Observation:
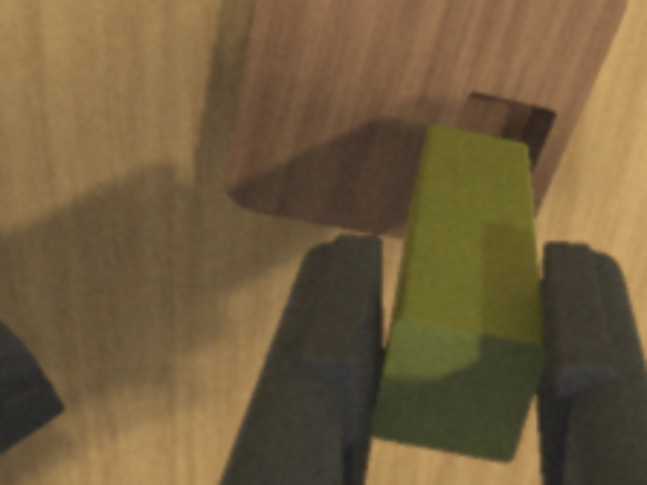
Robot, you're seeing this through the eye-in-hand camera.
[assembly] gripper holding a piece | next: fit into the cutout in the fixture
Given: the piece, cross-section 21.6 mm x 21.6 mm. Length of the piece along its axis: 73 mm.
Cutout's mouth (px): [499, 139]
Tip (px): [467, 179]
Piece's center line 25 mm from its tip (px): [464, 234]
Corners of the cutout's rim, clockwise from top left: [469, 90], [558, 110], [527, 185], [442, 167]
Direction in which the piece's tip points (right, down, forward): [0.03, -0.42, 0.91]
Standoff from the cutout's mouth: 24.9 mm
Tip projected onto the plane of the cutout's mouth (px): [458, 118]
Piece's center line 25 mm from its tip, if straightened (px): [478, 254]
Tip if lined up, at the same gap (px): [512, 201]
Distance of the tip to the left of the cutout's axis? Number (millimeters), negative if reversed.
8.7
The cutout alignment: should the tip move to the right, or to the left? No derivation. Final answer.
Right
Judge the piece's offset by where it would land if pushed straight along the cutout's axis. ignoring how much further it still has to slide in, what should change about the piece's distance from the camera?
make it farther
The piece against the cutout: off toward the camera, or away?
toward the camera
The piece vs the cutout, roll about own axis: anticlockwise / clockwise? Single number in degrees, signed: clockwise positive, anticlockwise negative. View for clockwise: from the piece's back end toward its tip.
-4
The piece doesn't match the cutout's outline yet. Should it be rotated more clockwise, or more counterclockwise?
It should be rotated more clockwise.
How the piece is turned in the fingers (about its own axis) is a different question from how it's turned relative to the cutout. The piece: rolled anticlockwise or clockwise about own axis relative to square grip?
Clockwise
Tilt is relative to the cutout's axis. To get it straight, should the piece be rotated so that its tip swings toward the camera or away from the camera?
Toward the camera
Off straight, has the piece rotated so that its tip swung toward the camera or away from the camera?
Away from the camera
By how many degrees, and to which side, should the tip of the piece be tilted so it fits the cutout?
4° to the left
